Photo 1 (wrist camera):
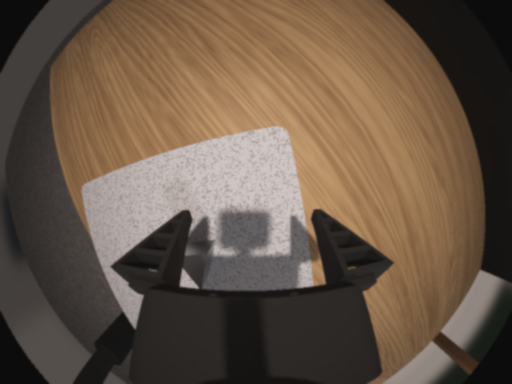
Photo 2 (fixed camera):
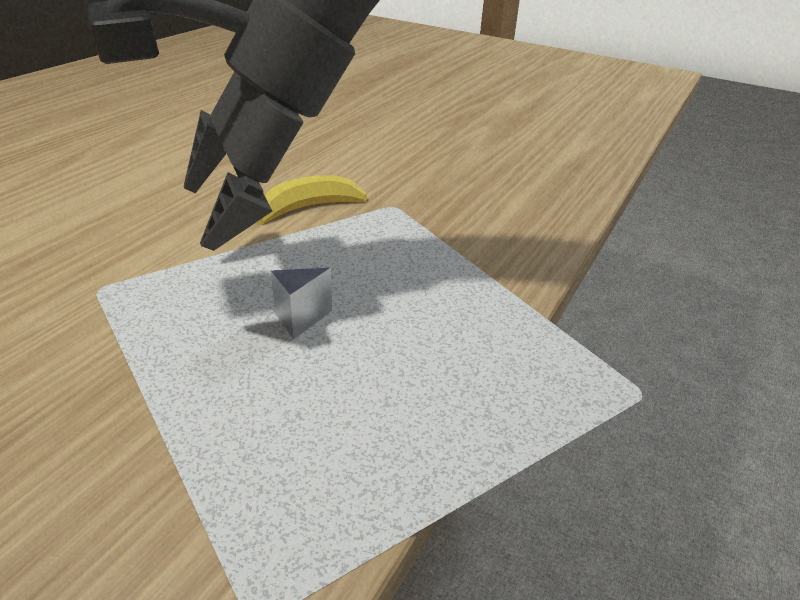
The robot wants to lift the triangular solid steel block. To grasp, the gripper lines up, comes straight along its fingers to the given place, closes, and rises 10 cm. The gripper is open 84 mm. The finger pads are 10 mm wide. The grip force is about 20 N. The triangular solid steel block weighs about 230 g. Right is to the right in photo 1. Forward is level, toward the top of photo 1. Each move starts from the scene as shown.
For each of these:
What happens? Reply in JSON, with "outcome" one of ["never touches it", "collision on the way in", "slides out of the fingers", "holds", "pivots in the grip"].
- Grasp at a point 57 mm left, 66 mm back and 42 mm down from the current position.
{"outcome": "holds"}
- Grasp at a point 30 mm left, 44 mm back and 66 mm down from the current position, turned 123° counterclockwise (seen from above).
{"outcome": "never touches it"}
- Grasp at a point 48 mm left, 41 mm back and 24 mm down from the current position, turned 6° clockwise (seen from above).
{"outcome": "never touches it"}
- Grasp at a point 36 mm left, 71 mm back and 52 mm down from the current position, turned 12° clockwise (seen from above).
{"outcome": "holds"}
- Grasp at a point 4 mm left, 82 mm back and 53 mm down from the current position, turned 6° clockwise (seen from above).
{"outcome": "collision on the way in"}
